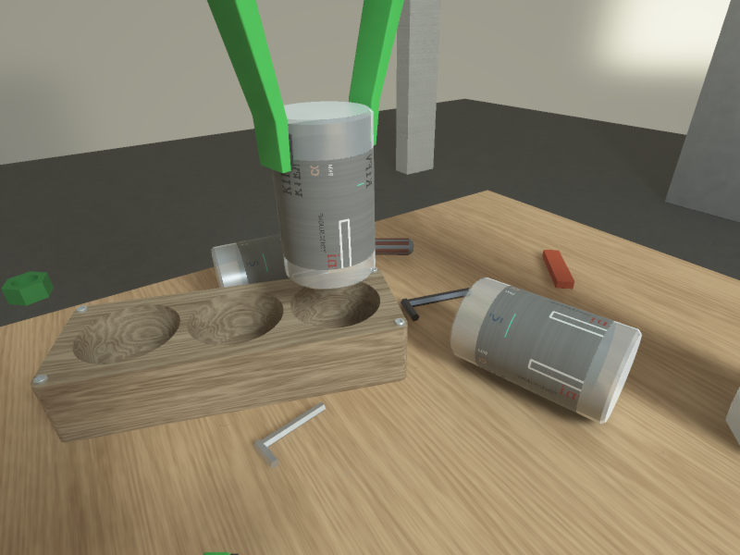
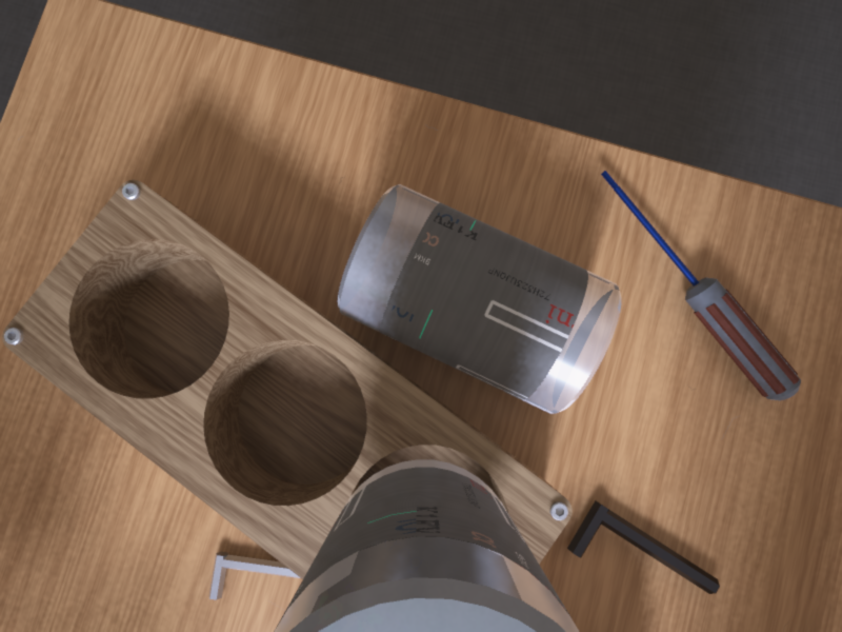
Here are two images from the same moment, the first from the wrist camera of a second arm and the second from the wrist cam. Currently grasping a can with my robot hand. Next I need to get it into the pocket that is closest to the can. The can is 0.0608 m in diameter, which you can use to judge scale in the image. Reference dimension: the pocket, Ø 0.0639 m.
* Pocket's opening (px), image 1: (335, 301)
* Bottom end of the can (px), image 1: (330, 267)
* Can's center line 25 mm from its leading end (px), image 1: (328, 234)
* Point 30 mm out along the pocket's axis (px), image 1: (332, 264)
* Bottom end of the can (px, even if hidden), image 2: (423, 552)
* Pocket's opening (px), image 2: (426, 529)
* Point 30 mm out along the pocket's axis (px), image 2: (428, 557)
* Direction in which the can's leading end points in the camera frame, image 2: [0.00, 0.09, 1.00]
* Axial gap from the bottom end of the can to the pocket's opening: 28 mm
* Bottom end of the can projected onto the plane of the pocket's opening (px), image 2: (423, 527)
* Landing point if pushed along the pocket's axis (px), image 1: (333, 301)

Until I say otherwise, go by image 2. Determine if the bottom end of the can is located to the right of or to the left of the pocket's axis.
Left

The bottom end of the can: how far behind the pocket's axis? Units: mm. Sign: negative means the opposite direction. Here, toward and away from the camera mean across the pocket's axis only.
-1

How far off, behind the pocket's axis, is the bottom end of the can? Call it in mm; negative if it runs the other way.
-1
